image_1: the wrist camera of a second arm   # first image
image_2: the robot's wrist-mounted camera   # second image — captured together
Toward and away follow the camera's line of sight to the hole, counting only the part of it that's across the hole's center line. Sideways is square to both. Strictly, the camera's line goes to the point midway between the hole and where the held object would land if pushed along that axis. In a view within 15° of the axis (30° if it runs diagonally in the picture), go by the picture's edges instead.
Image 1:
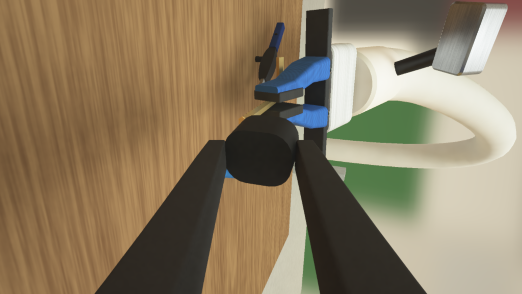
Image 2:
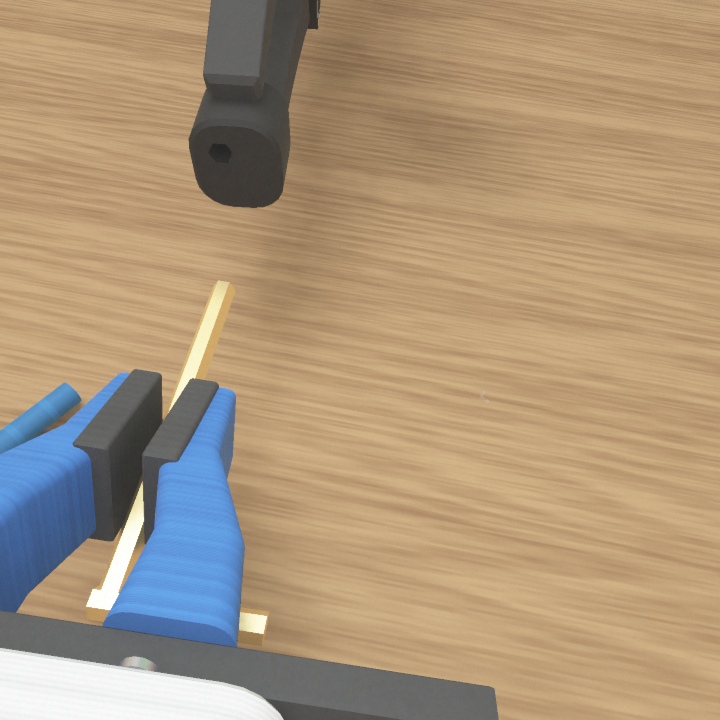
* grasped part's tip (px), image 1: (242, 122)
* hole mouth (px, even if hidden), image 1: (278, 147)
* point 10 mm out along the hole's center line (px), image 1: (282, 138)
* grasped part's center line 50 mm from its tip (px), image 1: (269, 102)
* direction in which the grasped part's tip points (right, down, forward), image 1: [-0.31, 0.34, -0.89]
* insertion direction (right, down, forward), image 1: [-0.27, 0.42, -0.87]
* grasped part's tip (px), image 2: (224, 287)
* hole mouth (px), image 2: (220, 153)
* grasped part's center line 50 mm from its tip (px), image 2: (163, 455)
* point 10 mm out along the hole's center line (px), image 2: (213, 179)
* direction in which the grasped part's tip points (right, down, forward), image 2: [0.12, -0.78, 0.62]
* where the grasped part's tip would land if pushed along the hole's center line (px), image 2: (238, 227)
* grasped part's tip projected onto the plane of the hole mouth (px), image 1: (226, 139)
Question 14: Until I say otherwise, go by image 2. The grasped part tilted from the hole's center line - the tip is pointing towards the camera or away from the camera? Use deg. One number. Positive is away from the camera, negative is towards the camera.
1.0
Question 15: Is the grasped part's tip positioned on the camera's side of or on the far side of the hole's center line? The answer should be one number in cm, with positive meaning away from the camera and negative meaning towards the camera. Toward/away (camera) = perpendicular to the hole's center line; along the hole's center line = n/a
2.27
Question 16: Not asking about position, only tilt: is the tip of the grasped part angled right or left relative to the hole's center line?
right
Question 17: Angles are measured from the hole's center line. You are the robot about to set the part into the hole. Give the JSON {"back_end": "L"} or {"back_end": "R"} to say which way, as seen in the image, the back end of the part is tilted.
{"back_end": "L"}
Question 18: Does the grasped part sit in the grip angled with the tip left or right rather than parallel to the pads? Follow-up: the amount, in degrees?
0.0°
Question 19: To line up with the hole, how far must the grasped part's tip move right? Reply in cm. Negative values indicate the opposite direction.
-0.89
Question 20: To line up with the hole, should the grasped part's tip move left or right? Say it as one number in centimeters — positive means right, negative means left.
-0.89
